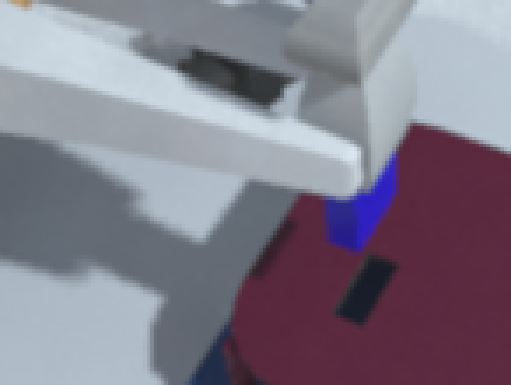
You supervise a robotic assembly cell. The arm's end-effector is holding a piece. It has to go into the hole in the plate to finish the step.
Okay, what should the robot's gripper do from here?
It's lined up and straight, so guide it straight in.
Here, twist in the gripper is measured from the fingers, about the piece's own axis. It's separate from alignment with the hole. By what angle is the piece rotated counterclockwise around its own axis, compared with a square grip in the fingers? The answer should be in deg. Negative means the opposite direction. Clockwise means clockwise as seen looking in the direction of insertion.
0
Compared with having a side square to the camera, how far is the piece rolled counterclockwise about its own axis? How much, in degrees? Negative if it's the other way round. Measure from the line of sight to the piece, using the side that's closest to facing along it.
-29
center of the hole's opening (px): (365, 289)
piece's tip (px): (362, 218)
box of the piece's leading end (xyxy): [330, 184, 394, 253]
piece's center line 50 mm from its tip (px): (353, 22)
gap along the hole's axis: 22.9 mm
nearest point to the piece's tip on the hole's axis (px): (362, 218)
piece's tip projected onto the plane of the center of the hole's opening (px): (365, 289)
